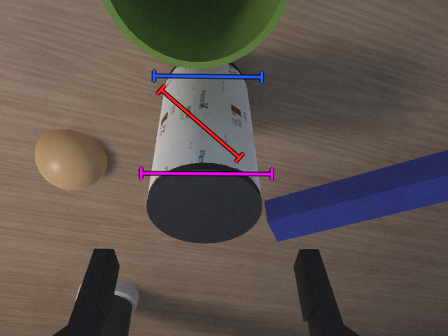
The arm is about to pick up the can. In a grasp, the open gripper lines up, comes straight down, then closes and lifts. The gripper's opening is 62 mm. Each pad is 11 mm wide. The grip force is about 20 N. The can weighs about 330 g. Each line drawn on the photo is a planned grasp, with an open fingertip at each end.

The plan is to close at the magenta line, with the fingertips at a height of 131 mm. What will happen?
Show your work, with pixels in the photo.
Open fingertips: (141, 173) and (271, 174)
Way in: clear.
Between the pads: nothing. They close 19 mm short of it.
Answer: The fingers miss it, and close on air.
